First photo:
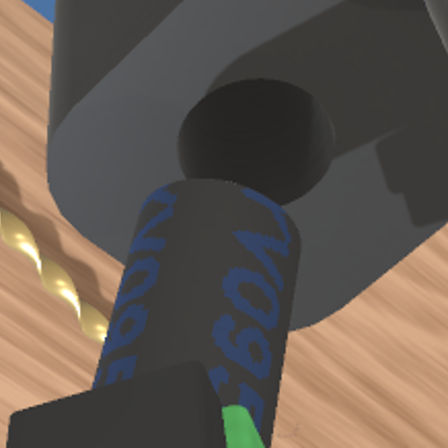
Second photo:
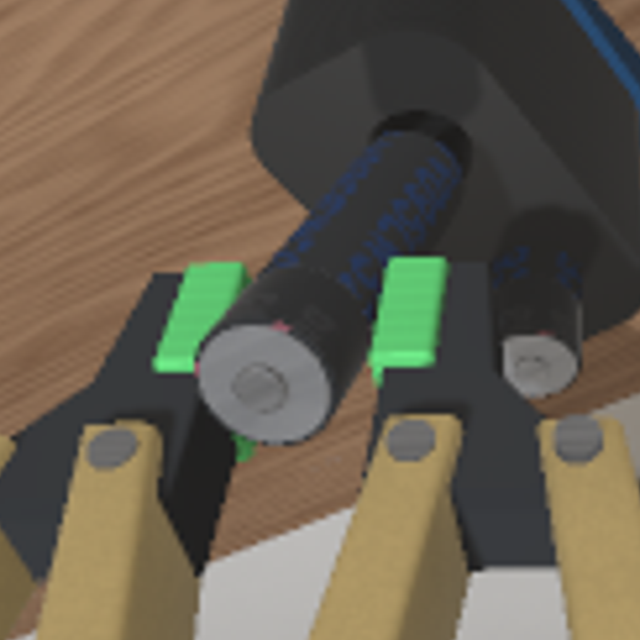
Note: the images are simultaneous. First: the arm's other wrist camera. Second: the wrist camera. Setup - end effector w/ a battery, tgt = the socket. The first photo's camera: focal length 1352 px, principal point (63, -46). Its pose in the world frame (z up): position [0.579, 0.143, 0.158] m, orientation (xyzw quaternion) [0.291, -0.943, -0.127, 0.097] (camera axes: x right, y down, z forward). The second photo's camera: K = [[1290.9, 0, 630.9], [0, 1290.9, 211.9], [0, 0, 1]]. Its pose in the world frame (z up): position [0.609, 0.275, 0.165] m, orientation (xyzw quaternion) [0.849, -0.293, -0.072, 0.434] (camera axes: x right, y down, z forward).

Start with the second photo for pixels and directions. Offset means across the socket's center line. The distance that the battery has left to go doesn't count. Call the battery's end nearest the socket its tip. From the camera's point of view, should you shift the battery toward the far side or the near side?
The far side
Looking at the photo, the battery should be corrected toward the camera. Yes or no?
No
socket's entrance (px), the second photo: (420, 153)
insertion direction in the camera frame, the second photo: [-0.03, -0.67, 0.74]
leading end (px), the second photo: (411, 181)
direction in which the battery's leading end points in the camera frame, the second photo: [0.13, -0.41, 0.90]
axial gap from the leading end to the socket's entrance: 0.011 m
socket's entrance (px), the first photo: (256, 146)
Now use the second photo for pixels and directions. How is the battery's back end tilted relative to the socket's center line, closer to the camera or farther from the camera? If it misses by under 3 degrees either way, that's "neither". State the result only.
closer
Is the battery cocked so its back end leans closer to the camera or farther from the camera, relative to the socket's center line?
closer
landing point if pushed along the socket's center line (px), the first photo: (209, 156)
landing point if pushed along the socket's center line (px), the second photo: (418, 128)
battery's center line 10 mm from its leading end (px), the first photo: (199, 325)
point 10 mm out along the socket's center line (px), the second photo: (414, 201)
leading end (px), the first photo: (219, 230)
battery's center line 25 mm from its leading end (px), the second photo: (348, 267)
